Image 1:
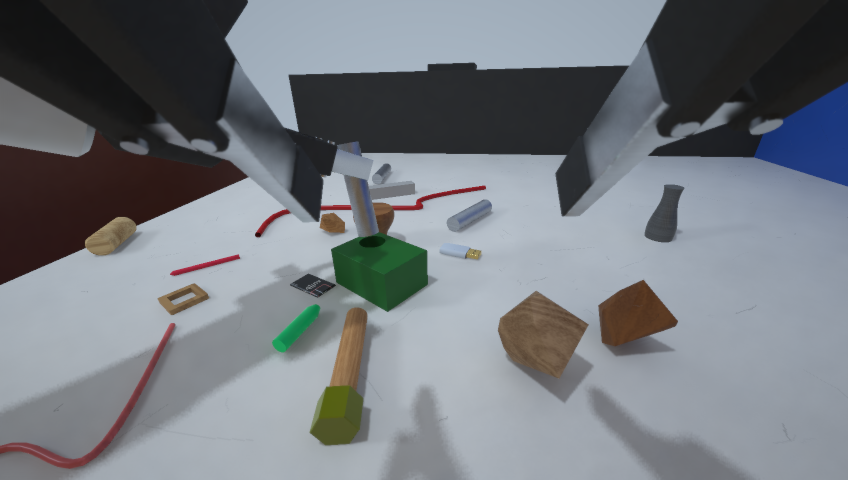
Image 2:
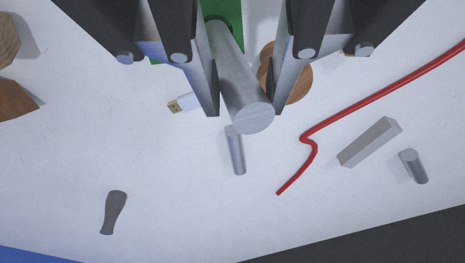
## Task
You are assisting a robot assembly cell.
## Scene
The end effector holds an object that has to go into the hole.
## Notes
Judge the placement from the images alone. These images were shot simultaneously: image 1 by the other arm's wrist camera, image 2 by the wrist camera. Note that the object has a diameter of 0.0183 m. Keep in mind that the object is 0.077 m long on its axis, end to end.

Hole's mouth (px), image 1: (372, 241)
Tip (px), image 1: (368, 233)
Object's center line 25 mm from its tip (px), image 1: (362, 205)
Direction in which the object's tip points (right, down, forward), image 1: [0.18, 0.94, 0.28]
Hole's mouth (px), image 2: (215, 32)
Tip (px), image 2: (214, 34)
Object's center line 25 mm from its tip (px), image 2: (224, 55)
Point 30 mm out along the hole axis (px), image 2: (214, 57)
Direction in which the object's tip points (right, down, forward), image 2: [-0.26, -0.71, 0.65]
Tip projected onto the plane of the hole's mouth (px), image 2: (214, 27)
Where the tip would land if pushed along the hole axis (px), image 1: (369, 242)
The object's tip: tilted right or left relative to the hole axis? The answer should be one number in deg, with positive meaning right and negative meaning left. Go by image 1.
+7
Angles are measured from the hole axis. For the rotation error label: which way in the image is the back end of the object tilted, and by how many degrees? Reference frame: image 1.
Left, 7°
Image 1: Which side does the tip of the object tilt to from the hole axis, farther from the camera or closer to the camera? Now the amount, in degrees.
11° closer
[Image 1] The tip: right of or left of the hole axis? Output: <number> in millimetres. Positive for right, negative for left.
-2.5
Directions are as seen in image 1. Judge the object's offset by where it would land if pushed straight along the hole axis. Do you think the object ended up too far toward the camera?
Yes
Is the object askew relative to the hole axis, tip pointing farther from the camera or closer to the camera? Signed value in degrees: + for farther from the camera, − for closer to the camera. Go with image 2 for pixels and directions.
+1
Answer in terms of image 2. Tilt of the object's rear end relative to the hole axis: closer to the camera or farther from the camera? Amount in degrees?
1° closer
